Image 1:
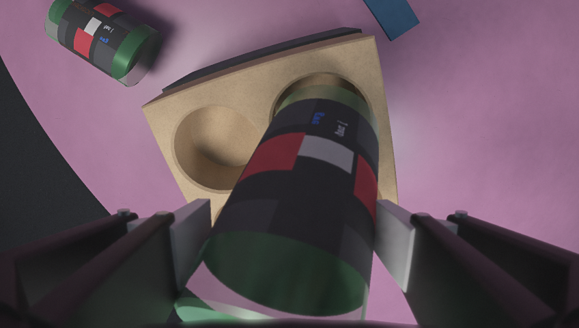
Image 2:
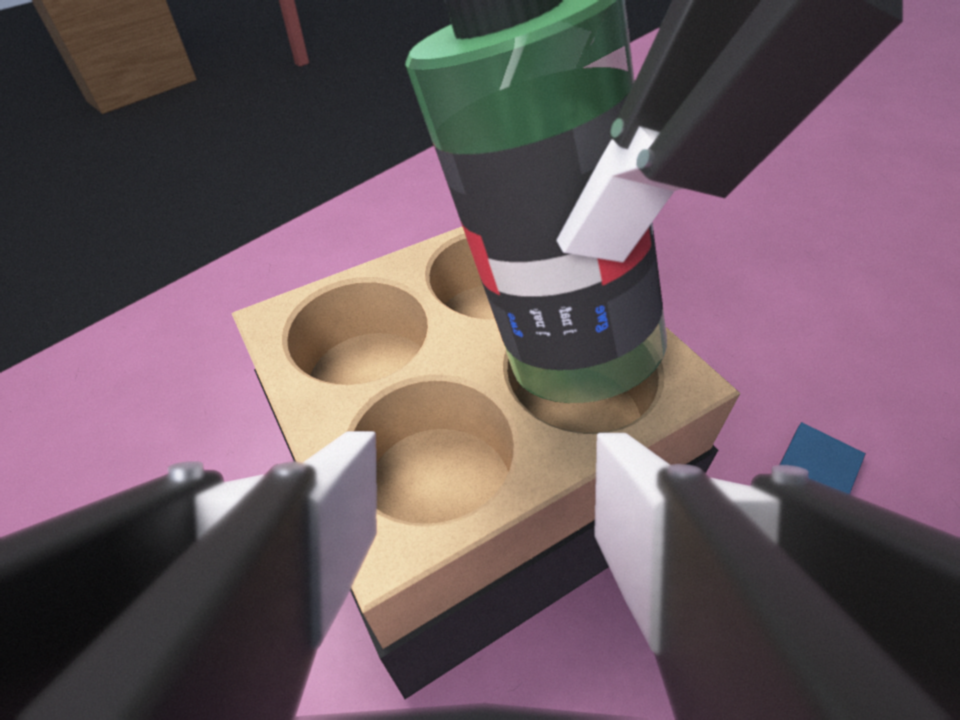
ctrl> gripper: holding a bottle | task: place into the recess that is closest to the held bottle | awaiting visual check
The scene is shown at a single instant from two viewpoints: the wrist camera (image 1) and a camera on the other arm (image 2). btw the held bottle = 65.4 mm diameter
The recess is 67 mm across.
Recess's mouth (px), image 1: (322, 124)
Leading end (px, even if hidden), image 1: (326, 131)
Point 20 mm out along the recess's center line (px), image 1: (325, 136)
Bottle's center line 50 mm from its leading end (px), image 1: (310, 186)
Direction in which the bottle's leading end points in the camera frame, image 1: [0.25, -0.63, 0.73]
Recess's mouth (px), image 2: (582, 366)
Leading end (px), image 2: (587, 351)
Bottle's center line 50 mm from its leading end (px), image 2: (563, 250)
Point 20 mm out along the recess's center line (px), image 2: (588, 336)
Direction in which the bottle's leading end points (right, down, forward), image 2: [0.29, 0.74, 0.60]
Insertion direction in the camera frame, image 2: [0.02, 0.65, 0.76]
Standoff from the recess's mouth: 12.1 mm
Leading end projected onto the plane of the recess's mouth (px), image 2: (584, 369)
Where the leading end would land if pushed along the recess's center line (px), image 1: (324, 124)
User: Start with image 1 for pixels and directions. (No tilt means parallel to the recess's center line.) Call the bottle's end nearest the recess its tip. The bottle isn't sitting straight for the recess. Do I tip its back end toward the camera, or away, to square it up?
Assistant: Toward
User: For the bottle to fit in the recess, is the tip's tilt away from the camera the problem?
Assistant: No
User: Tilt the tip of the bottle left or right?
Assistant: Left
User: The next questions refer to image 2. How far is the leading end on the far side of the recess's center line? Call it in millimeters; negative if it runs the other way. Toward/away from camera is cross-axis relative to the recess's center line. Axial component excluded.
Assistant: -1.5
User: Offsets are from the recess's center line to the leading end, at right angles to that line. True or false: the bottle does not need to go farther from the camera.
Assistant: False
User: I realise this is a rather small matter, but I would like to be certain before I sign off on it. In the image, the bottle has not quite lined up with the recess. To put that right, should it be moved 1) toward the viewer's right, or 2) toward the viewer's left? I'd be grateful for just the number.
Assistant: 2
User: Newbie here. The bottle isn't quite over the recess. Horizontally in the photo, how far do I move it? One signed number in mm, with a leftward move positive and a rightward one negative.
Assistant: +0.9 mm
